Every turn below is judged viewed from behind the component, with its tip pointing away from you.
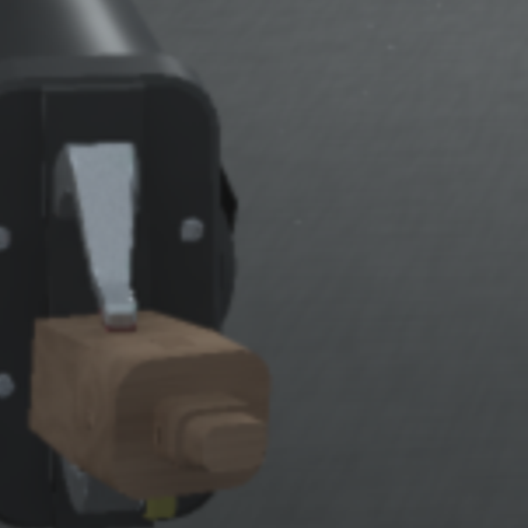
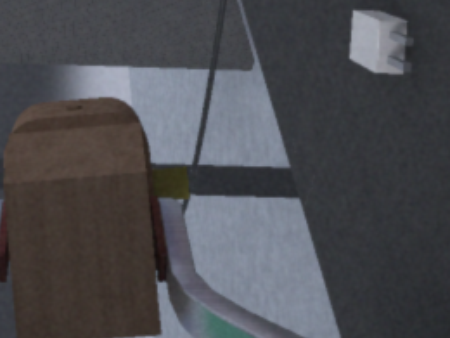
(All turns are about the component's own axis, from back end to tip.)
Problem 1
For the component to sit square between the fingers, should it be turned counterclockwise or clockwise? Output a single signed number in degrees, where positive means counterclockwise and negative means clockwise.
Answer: -5
